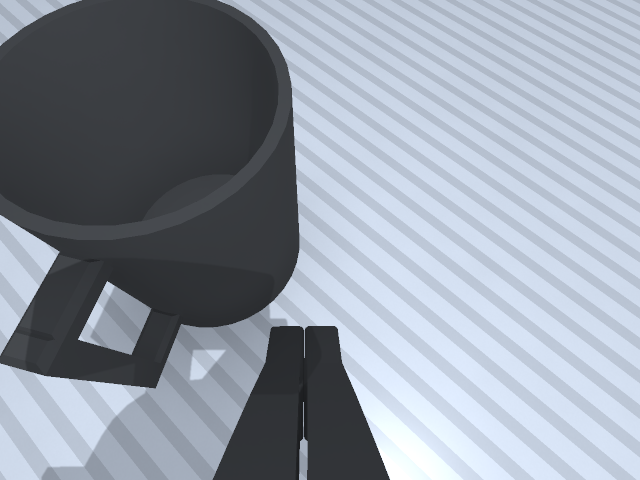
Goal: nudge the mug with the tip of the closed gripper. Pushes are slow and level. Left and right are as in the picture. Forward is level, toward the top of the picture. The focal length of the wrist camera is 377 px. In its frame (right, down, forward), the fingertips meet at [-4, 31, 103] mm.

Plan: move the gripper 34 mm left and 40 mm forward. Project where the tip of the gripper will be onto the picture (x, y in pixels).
[199, 219]

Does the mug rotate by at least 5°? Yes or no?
No

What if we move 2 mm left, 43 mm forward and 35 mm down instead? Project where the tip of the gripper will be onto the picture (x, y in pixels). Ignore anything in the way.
[302, 252]

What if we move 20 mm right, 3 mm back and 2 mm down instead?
[375, 363]

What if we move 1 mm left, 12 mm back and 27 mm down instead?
[301, 399]

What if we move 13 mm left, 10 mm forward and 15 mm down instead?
[264, 325]
